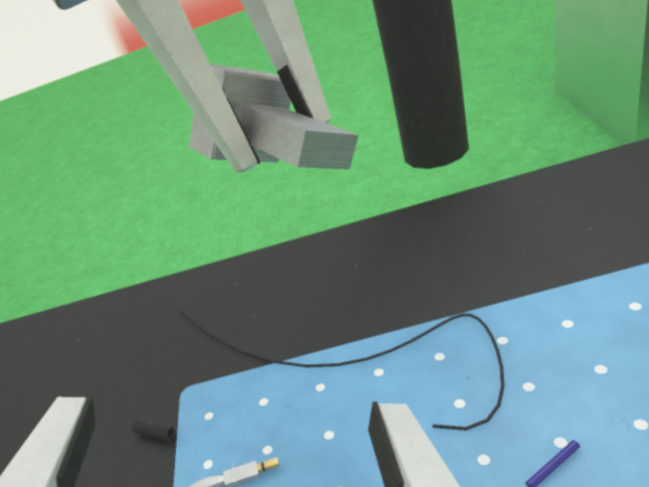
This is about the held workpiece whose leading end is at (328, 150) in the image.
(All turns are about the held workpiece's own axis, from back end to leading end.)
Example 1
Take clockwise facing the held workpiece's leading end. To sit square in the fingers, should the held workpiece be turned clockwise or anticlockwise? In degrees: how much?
32° anticlockwise
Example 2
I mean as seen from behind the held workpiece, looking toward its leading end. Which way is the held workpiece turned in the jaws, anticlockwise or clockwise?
anticlockwise
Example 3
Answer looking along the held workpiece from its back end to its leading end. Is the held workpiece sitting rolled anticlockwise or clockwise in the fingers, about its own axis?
anticlockwise
